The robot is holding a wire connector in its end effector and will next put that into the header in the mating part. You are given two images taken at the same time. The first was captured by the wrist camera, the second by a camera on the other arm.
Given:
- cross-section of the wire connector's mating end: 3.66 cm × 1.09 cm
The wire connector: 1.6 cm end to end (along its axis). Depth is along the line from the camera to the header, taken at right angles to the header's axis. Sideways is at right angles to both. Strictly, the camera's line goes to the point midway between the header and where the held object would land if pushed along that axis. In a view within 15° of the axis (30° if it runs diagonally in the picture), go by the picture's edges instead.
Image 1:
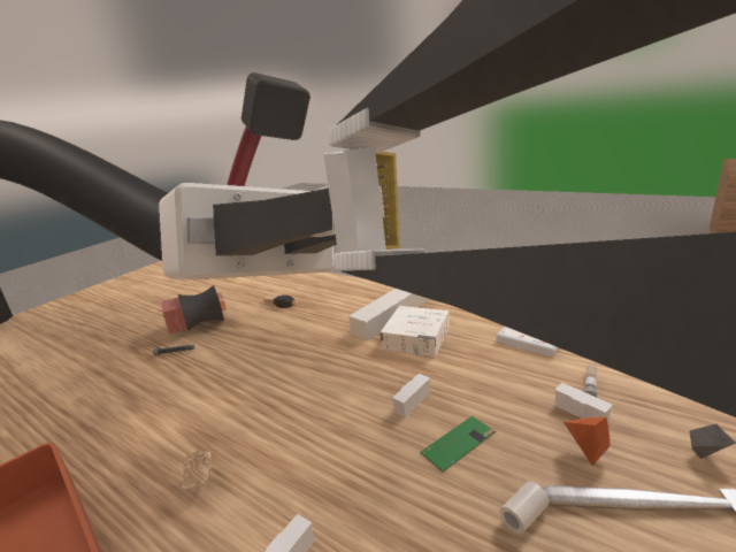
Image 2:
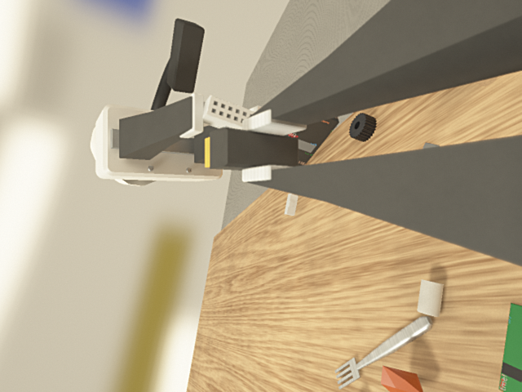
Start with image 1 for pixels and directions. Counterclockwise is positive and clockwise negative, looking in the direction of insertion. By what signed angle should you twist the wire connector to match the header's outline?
-13°
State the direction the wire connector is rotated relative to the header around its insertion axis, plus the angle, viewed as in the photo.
counterclockwise, 13°
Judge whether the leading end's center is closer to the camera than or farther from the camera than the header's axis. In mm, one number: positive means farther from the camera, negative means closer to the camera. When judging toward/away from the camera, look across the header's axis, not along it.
-22.4
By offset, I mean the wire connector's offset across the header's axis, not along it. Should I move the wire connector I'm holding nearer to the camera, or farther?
I should move it farther.
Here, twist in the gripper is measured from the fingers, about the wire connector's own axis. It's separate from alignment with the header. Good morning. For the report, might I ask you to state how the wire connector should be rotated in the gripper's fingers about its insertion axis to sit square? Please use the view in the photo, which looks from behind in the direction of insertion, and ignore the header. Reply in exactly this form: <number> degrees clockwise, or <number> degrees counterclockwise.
13 degrees clockwise
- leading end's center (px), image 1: (343, 202)
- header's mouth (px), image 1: (384, 200)
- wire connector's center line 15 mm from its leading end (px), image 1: (366, 205)
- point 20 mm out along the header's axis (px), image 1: (417, 192)
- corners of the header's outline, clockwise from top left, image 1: (371, 152), (393, 156), (397, 245), (375, 246)
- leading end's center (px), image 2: (240, 116)
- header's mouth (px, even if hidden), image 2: (239, 156)
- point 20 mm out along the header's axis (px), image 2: (222, 159)
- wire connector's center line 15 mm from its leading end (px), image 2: (232, 122)
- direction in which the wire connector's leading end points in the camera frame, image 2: [0.39, 0.00, -0.92]
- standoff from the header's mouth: 3.9 mm
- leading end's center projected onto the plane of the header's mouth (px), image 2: (244, 114)
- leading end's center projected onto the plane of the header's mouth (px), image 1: (337, 204)
